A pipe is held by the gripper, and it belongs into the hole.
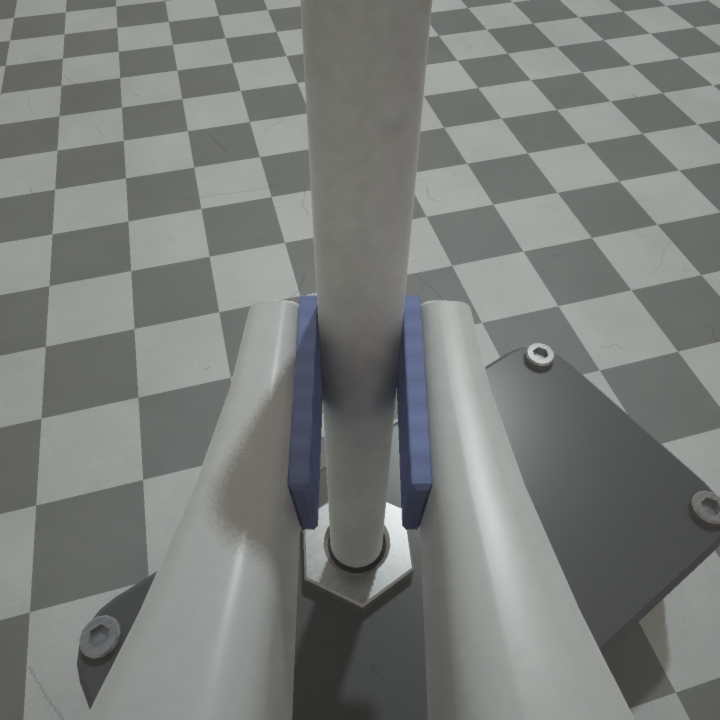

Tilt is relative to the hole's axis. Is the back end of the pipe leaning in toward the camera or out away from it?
away
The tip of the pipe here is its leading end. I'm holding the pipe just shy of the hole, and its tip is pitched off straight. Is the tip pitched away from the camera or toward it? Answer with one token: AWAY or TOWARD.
TOWARD
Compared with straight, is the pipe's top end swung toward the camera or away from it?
The top end is swung away from the camera.
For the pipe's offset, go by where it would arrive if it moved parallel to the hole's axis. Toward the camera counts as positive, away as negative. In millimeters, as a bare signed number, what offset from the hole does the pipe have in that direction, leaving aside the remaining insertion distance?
1.5
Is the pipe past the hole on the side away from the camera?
No
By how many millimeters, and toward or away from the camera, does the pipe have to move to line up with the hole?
1.5 mm away from the camera.
